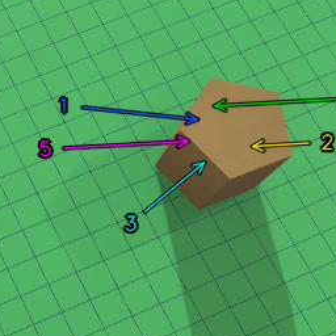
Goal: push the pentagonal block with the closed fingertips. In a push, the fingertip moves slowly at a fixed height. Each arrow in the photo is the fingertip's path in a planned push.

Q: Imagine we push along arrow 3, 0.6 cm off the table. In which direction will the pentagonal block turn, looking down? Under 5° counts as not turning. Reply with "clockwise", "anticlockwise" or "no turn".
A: no turn
